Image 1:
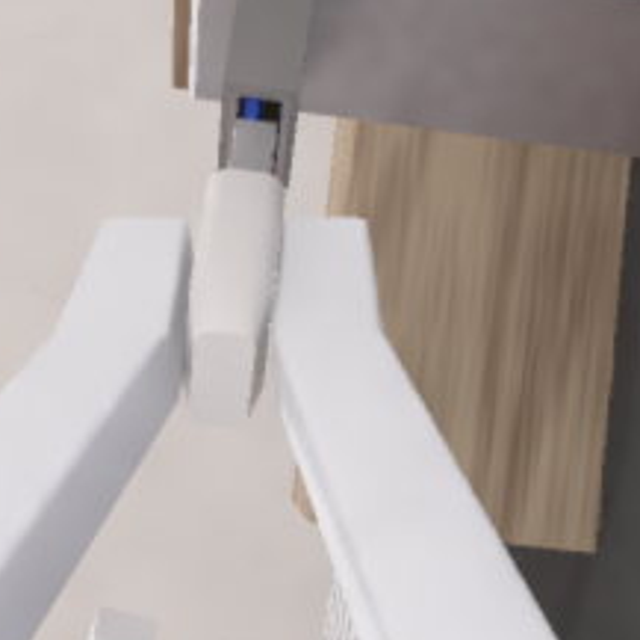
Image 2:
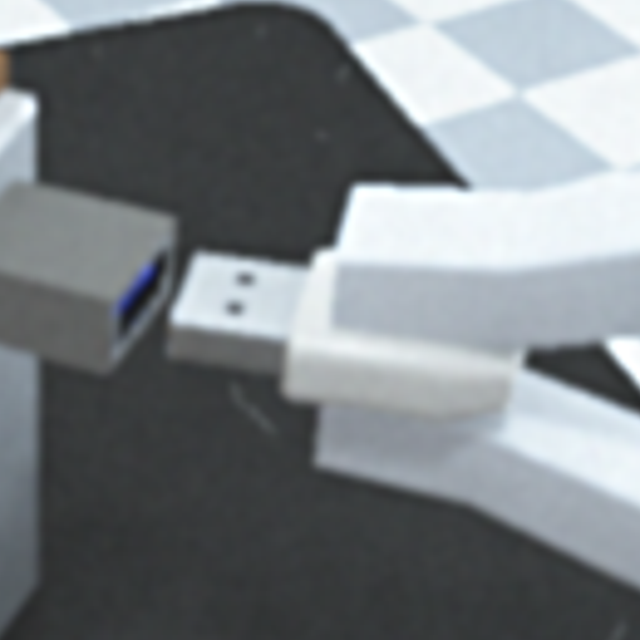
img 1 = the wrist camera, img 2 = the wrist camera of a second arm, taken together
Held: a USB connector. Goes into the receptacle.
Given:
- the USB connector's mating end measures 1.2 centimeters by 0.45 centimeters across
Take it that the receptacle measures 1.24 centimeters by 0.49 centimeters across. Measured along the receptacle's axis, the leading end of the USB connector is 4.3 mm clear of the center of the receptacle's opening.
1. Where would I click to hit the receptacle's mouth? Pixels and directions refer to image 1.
(257, 137)

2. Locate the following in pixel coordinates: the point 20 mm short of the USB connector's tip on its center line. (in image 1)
(235, 284)

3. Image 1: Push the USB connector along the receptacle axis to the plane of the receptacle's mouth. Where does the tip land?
(257, 136)

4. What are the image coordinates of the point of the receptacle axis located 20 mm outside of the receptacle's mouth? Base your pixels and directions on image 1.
(236, 276)

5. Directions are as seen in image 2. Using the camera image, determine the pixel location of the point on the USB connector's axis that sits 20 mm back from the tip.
(381, 335)

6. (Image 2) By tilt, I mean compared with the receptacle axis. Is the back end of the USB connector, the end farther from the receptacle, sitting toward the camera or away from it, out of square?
Away from it

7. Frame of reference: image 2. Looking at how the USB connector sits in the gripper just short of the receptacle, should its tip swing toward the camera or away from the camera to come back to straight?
Its tip should swing 9° away from the camera.

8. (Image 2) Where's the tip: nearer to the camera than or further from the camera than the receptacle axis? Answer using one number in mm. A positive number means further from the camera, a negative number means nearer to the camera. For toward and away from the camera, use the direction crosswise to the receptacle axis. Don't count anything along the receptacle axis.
+0.2

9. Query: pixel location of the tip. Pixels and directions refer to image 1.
(252, 164)

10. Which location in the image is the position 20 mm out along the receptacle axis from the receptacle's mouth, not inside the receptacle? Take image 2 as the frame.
(329, 344)

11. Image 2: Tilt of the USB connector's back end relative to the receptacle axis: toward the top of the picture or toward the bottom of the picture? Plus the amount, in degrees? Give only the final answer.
Up, 6°

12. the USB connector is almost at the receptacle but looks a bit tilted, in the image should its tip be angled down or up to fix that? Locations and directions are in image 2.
its tip should be angled up.

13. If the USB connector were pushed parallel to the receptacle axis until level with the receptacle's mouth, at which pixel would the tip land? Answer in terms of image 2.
(142, 295)

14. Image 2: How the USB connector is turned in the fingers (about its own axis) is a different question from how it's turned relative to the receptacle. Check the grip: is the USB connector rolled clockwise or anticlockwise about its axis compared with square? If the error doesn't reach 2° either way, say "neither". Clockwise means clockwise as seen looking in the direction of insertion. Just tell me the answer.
Clockwise

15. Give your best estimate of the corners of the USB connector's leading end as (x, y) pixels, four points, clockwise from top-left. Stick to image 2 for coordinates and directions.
(196, 252), (193, 292), (167, 359), (169, 319)

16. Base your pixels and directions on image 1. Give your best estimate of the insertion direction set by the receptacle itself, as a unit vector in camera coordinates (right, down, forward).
[0.04, -0.78, 0.63]

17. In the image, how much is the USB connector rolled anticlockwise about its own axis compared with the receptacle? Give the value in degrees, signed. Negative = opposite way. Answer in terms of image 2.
0

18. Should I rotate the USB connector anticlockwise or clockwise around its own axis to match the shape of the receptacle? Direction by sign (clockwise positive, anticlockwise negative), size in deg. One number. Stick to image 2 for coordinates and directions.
0

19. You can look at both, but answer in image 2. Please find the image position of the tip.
(181, 305)

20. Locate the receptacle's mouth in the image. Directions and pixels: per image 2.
(141, 296)
